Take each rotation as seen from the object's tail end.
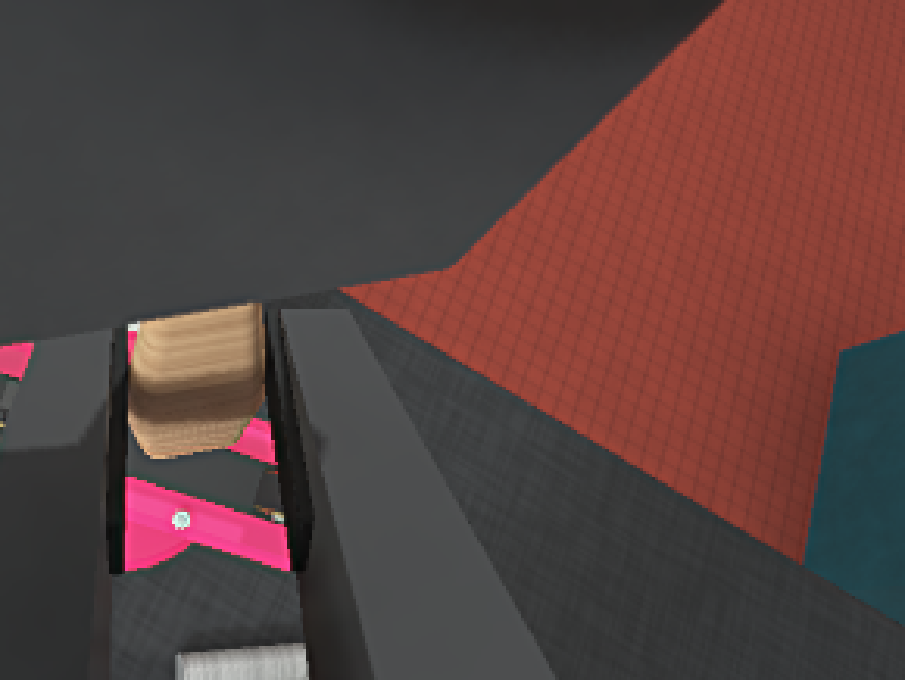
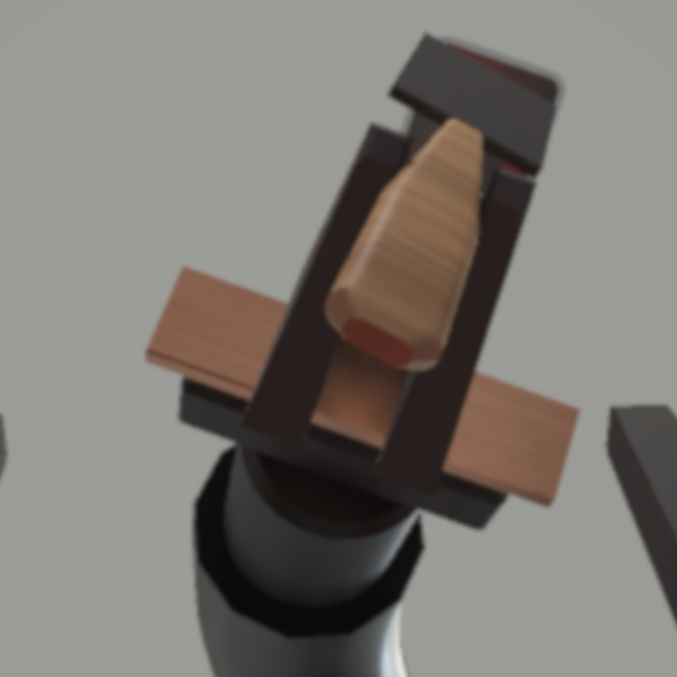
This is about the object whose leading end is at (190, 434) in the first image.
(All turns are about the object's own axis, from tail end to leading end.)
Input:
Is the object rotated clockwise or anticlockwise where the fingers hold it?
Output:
Anticlockwise
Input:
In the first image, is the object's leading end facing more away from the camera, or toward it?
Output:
Away
